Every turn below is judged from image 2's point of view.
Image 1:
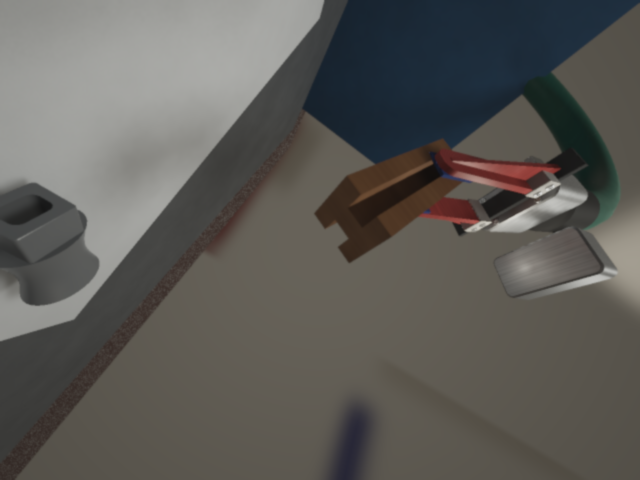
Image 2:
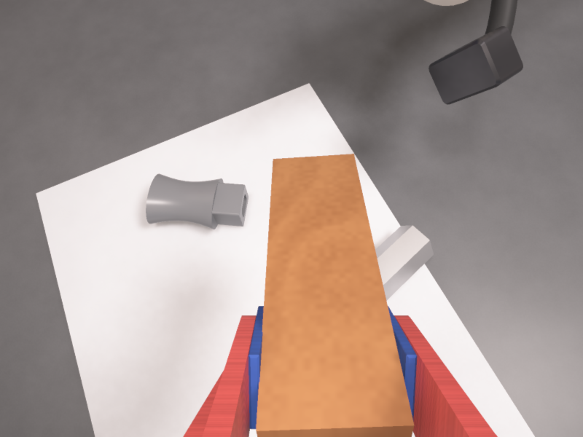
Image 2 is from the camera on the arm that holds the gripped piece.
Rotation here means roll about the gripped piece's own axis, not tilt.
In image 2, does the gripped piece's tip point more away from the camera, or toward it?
Away
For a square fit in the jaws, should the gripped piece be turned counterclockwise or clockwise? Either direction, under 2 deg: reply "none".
Clockwise
